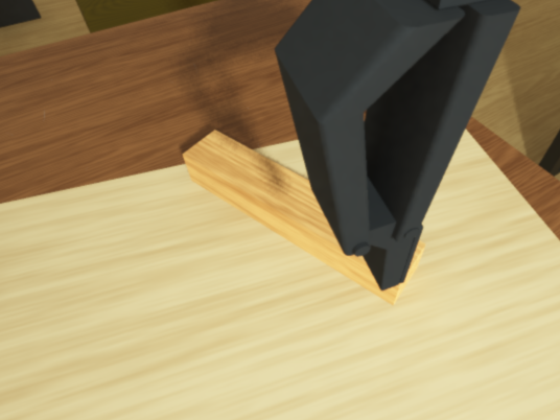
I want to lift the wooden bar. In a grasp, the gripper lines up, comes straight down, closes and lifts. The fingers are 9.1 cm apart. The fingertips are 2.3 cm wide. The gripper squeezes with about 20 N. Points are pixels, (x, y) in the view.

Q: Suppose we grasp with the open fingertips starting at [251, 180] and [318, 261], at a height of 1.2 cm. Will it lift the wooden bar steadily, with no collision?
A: No.
